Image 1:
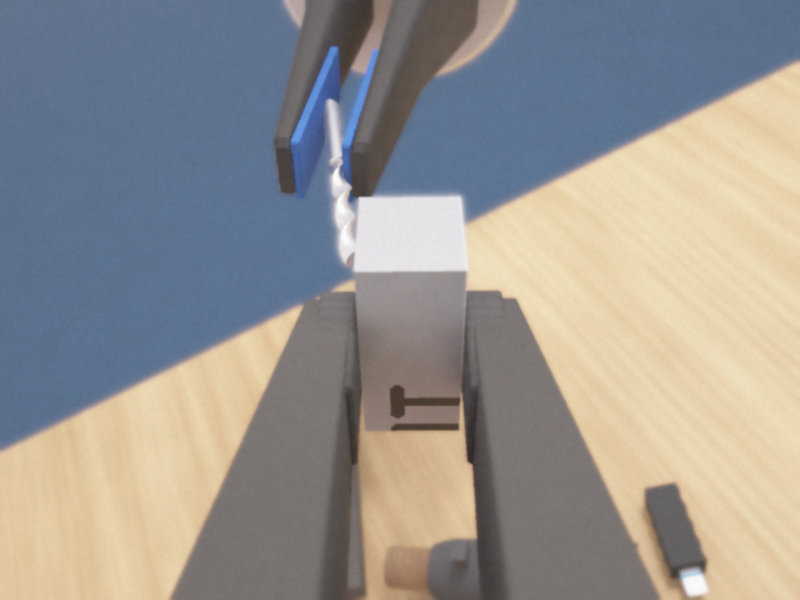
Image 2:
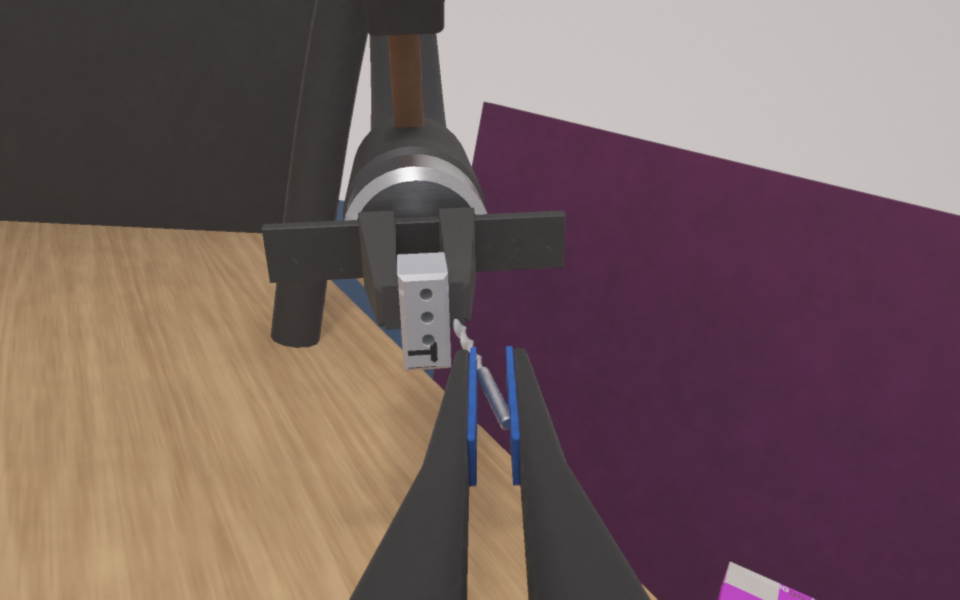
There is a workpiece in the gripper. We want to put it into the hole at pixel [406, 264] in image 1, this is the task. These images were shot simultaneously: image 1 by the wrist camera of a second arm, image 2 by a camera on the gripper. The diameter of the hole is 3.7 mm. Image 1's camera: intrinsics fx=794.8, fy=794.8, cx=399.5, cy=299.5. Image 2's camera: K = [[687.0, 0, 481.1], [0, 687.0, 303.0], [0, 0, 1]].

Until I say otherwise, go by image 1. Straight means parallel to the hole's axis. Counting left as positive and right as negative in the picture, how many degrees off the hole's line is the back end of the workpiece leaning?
8°
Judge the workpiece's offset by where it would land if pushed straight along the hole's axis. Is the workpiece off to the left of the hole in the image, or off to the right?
It's off to the left.
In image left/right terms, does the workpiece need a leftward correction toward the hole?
No
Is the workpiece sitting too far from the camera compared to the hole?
Yes
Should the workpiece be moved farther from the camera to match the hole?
No
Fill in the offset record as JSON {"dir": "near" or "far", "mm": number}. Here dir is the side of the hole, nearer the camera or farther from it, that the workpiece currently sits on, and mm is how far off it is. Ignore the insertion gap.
{"dir": "far", "mm": 1.6}
